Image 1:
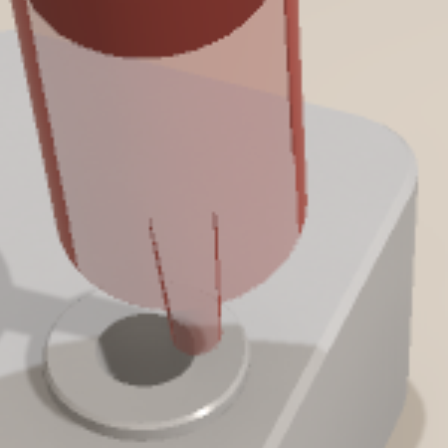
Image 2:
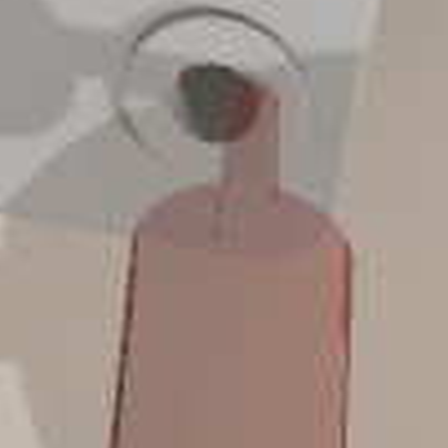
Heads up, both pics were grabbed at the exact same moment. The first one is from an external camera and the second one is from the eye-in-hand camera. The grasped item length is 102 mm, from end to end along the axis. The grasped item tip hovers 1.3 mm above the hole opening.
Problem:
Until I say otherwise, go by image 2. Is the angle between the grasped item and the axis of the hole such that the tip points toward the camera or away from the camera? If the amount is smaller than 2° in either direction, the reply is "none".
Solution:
Toward
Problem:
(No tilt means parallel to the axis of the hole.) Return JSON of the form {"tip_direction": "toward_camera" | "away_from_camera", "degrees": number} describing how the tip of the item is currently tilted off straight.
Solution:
{"tip_direction": "toward_camera", "degrees": 12.3}
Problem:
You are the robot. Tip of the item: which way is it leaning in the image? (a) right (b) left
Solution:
b
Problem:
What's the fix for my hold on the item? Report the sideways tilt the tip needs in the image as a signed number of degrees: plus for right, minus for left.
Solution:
3.4°
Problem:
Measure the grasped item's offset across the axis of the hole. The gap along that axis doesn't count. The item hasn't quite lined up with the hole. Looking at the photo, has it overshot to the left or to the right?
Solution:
It has overshot to the right.
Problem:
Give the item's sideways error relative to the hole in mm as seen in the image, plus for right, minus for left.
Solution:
+3.9 mm
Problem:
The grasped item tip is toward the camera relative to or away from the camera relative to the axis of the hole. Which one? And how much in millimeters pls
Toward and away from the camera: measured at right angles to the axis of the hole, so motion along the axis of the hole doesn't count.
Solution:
Toward, 2.4 mm
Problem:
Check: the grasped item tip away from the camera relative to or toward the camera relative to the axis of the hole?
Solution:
Toward
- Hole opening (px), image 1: (145, 349)
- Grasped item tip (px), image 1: (196, 333)
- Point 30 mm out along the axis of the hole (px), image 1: (129, 90)
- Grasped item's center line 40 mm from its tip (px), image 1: (162, 55)
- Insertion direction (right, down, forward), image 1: [0.02, 0.70, 0.71]
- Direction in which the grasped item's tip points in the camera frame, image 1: [0.05, 0.53, 0.85]
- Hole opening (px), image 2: (214, 104)
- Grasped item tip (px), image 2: (255, 98)
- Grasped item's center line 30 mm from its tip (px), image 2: (236, 342)
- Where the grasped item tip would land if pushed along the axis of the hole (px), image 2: (256, 91)
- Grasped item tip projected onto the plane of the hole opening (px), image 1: (197, 343)
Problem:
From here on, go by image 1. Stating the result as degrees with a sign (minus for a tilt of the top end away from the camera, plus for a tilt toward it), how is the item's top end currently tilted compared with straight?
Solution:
+12.5°
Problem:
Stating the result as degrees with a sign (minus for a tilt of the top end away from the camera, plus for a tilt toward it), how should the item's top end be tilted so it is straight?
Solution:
-12.5°
